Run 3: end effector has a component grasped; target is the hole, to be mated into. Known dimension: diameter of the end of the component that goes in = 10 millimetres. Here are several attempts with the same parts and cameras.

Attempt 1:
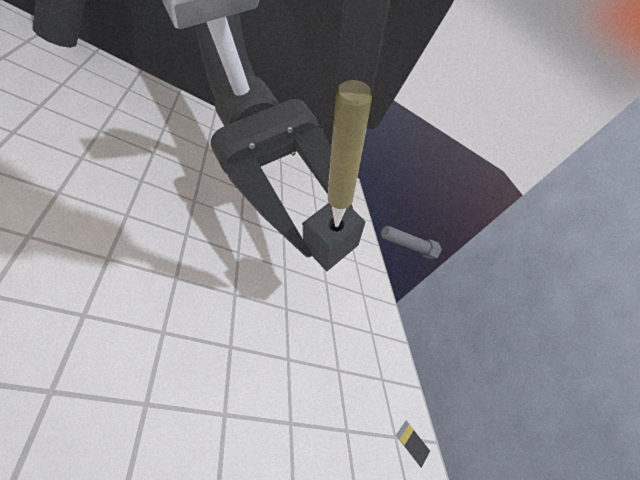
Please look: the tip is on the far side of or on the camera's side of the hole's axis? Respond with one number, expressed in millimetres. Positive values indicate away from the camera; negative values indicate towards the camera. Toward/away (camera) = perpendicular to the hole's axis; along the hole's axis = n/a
-10.7
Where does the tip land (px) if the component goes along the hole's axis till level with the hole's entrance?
[334, 239]
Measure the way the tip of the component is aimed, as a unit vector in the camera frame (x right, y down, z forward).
[-0.03, 0.49, 0.87]

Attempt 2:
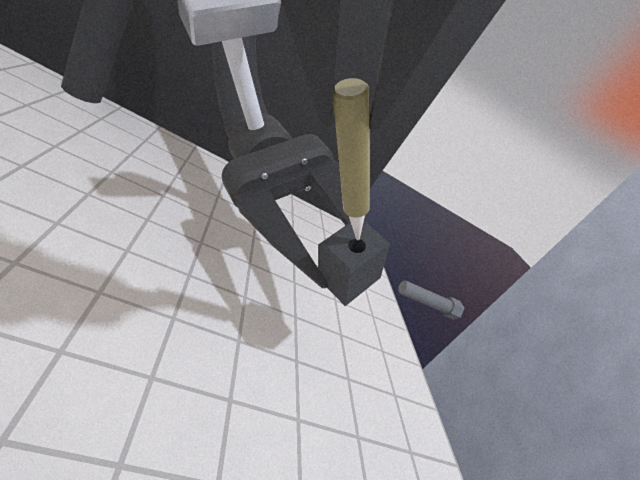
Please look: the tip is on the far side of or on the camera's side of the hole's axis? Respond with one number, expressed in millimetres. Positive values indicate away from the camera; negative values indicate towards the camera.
3.3
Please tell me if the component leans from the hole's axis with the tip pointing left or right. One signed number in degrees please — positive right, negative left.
6.7
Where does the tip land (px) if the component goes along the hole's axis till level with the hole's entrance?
[357, 241]
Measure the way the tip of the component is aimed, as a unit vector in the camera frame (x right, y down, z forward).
[0.11, 0.59, 0.80]

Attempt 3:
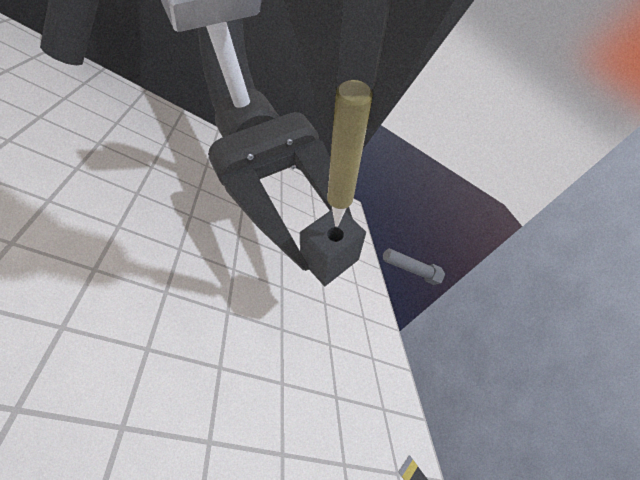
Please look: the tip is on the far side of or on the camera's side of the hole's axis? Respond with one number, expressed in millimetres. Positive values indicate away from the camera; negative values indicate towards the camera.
0.0
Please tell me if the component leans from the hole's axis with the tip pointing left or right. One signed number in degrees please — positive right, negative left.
0.0
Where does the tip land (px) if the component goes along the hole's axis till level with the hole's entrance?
[335, 234]
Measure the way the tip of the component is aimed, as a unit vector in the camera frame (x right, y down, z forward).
[-0.03, 0.49, 0.87]

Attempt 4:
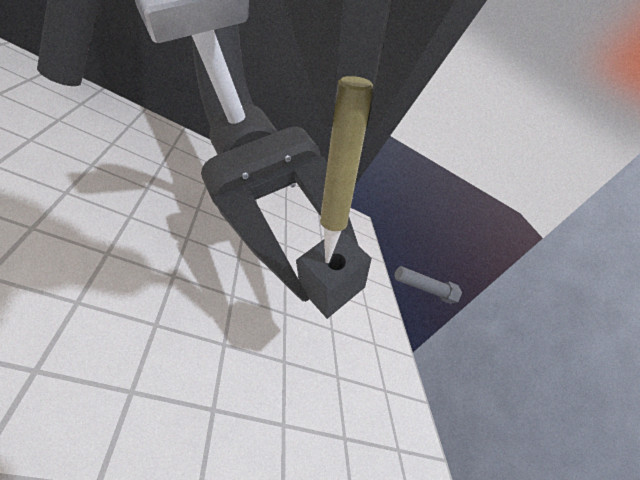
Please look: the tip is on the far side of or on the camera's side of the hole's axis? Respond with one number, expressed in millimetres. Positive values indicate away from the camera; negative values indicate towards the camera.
-0.5
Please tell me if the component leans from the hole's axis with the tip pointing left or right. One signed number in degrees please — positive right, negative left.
-5.6
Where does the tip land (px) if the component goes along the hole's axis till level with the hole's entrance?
[327, 262]
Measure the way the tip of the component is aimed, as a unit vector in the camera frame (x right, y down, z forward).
[-0.10, 0.76, 0.65]

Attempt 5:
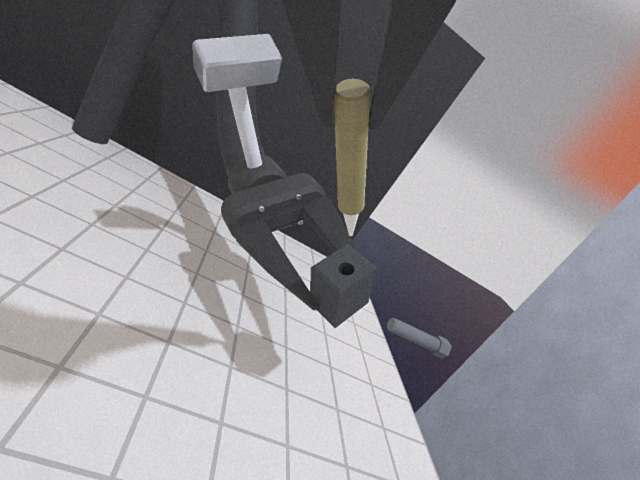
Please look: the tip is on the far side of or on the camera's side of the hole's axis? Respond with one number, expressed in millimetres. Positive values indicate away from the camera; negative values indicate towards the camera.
3.4
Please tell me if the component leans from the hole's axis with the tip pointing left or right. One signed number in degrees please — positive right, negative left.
4.3
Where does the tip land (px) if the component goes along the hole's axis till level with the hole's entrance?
[346, 264]
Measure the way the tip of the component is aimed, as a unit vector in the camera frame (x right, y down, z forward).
[0.06, 0.56, 0.83]

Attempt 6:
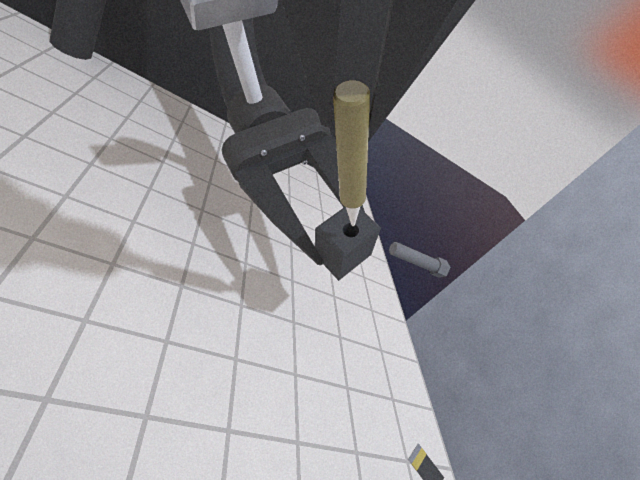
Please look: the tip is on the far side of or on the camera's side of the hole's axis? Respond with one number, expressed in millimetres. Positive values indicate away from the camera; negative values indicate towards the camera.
-4.2
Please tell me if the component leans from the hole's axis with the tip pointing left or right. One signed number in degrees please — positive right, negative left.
6.6
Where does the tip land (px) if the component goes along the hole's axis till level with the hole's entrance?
[350, 236]
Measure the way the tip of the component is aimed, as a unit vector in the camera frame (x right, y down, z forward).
[0.08, 0.48, 0.87]

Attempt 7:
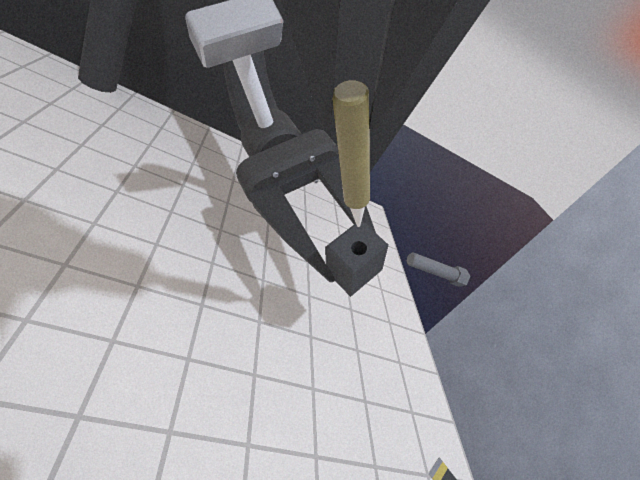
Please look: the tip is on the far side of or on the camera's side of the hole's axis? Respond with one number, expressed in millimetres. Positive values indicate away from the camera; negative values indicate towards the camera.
0.8
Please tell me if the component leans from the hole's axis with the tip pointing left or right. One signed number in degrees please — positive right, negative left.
4.6
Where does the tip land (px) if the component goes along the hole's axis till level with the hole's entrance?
[356, 246]
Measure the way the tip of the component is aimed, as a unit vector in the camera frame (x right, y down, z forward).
[0.12, 0.49, 0.86]

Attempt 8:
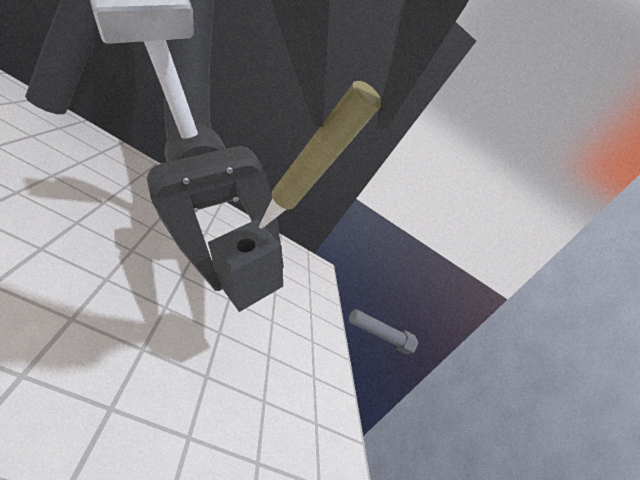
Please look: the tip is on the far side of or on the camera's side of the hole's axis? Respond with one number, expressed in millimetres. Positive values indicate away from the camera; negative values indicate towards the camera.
2.8
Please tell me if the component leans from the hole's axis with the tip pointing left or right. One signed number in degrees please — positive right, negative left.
-28.0
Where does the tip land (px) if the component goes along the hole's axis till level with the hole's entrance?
[261, 239]
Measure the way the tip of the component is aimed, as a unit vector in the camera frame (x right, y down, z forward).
[-0.54, 0.51, 0.67]
